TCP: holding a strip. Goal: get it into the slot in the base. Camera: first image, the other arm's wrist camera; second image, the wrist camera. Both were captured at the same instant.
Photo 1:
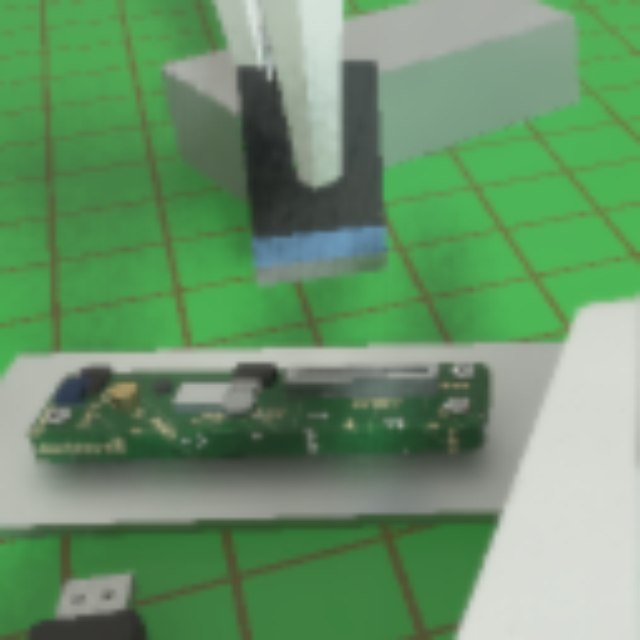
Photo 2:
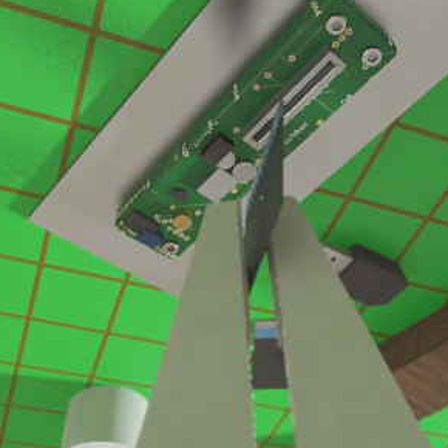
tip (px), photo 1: (323, 276)
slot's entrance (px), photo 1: (362, 371)
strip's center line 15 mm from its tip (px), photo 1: (318, 208)
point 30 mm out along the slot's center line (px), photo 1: (342, 250)
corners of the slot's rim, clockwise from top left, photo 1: (296, 370), (429, 366), (428, 372), (294, 375)
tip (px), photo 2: (264, 153)
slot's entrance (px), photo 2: (292, 103)
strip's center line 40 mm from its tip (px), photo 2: (258, 251)
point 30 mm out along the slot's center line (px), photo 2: (308, 173)
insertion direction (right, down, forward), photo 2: [-0.05, -0.66, 0.75]
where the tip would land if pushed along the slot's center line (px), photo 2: (258, 108)
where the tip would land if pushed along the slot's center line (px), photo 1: (337, 356)

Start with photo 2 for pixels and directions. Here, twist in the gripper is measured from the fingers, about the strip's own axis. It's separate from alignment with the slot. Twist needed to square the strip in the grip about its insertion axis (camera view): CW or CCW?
CCW

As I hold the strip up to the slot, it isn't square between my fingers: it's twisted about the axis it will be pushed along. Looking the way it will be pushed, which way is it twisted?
Clockwise

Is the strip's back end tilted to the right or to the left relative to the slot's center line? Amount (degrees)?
left, 4.6°

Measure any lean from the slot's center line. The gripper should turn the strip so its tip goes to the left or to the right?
So the tip goes to the left.

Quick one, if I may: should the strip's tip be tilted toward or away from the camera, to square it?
Toward

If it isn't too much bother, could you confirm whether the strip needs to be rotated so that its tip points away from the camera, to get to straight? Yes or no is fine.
No

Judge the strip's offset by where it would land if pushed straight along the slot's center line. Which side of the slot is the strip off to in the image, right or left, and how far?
Left, 8.8 mm

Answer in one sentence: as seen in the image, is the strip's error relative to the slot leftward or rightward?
Its error is leftward.

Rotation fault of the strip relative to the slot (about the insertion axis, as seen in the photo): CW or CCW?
CCW

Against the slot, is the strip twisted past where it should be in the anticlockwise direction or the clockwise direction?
anticlockwise

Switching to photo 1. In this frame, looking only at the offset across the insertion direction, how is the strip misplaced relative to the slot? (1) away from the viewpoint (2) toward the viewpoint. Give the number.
1

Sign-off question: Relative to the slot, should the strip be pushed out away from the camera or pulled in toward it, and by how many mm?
In toward the camera, 7.5 mm

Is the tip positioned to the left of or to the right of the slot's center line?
left
